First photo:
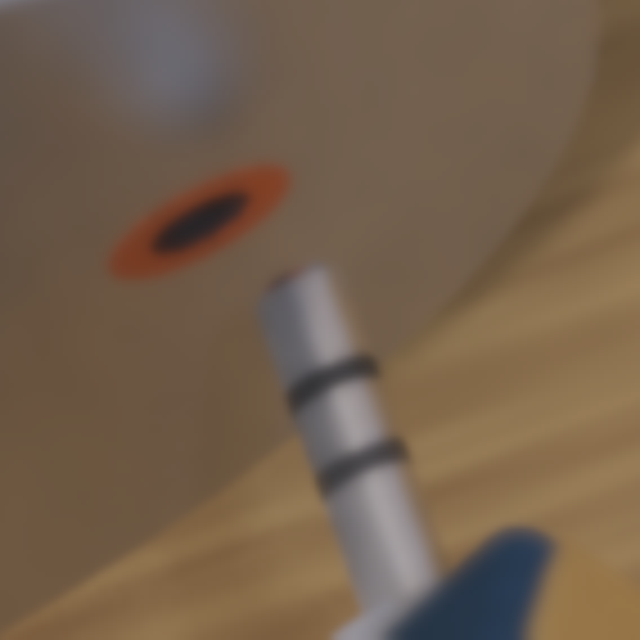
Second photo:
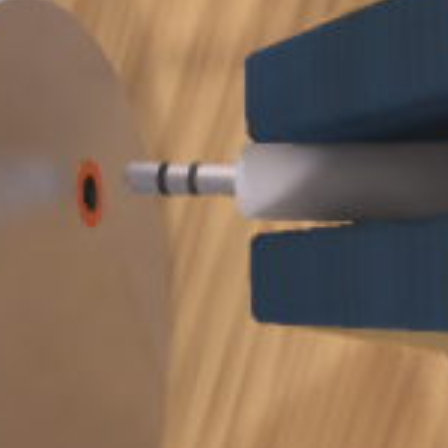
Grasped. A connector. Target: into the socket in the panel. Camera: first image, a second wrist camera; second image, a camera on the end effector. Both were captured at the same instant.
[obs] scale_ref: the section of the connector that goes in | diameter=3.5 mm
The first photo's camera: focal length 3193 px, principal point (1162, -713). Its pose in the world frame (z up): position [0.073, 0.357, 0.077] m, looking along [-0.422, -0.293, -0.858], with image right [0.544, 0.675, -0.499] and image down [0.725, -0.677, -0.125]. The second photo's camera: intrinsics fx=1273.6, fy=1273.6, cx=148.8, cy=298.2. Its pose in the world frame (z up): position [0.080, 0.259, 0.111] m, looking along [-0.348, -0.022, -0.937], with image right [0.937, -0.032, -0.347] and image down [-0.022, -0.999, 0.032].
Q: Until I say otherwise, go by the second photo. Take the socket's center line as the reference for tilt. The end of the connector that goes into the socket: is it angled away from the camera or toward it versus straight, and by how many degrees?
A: Away from the camera, 4.5°
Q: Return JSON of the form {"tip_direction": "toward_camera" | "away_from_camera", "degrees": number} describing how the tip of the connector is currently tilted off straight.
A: {"tip_direction": "away_from_camera", "degrees": 4.5}
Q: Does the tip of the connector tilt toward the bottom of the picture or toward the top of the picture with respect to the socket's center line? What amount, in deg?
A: 4.1° up
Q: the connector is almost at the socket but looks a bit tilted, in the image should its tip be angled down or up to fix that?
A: its tip should be angled down.
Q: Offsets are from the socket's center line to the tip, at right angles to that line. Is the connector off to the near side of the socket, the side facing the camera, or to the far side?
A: far
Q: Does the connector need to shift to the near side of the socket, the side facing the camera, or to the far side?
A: near
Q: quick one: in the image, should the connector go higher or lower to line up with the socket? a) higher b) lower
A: b
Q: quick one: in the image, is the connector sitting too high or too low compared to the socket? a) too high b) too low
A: a
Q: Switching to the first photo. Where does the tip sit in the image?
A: (294, 280)
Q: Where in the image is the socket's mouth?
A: (200, 222)
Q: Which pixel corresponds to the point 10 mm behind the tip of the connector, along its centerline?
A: (380, 517)
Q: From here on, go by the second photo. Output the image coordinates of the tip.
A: (128, 177)
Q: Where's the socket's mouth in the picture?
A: (90, 193)
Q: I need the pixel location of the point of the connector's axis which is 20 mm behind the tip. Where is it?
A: (303, 181)
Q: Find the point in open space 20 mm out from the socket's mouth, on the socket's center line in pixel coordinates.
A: (266, 183)
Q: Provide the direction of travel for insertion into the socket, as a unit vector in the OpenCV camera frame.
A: [-0.94, 0.02, 0.35]
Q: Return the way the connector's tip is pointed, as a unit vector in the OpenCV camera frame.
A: [-0.91, -0.06, 0.41]
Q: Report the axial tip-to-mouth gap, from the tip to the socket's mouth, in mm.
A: 4.0
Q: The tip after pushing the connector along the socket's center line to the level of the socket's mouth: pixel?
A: (95, 179)
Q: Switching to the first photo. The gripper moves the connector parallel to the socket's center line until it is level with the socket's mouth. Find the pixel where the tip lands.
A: (251, 194)
